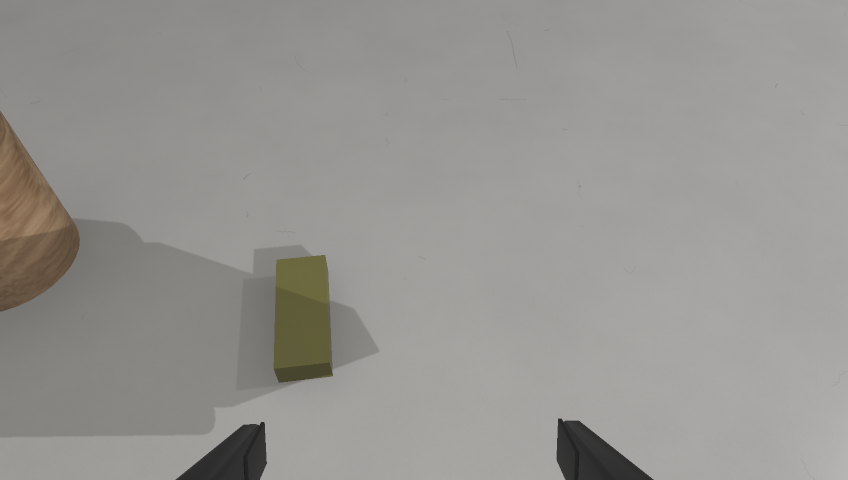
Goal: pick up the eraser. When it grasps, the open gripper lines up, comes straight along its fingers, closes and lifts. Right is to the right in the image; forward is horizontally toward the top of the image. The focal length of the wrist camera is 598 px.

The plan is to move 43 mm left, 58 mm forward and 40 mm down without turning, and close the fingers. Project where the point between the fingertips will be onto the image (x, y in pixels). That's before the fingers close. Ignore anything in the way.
(299, 328)

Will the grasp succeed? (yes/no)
yes

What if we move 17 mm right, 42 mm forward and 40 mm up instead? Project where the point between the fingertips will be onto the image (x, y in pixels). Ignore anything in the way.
(479, 219)

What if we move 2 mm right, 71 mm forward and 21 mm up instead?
(420, 188)

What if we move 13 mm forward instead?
(412, 396)

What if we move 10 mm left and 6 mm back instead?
(373, 463)

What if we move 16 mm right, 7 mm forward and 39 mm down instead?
(463, 467)

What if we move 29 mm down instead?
(412, 477)

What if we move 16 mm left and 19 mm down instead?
(357, 465)
